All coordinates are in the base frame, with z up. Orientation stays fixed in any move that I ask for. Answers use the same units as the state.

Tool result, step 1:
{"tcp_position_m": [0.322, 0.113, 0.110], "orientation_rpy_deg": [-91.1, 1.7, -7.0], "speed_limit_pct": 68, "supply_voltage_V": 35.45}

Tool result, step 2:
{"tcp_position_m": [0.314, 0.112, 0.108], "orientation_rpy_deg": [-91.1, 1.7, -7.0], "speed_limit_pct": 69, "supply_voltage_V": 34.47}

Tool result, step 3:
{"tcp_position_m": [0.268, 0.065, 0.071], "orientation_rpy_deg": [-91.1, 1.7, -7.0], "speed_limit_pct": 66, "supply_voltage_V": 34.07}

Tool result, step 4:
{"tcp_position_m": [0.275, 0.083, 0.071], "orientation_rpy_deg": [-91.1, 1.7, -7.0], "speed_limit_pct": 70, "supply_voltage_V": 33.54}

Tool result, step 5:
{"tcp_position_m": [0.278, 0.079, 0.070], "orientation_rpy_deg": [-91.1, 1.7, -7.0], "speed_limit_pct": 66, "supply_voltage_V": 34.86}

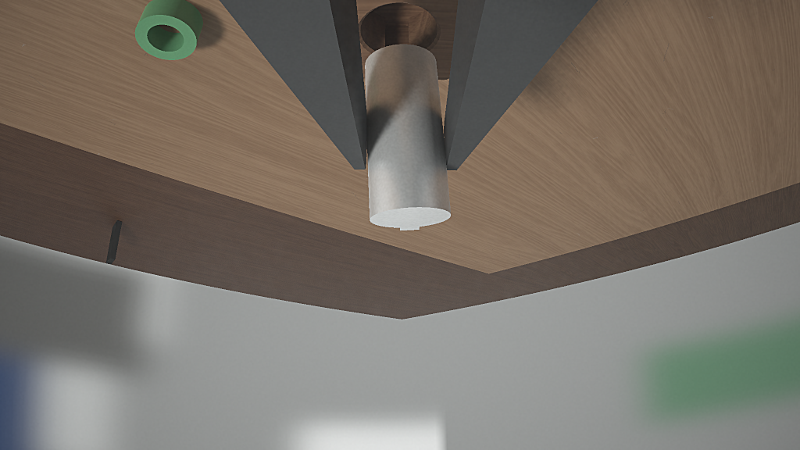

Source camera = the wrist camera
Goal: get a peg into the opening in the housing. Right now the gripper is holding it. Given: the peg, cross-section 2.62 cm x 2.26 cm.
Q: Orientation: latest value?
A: [-91.1, 1.7, -7.0]

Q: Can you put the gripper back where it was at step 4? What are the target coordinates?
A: [0.275, 0.083, 0.071]

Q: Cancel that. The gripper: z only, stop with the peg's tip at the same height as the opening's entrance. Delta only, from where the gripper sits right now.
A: [0.000, 0.000, -0.014]

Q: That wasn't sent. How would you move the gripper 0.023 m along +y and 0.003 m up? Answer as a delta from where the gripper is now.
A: [0.000, 0.023, 0.003]
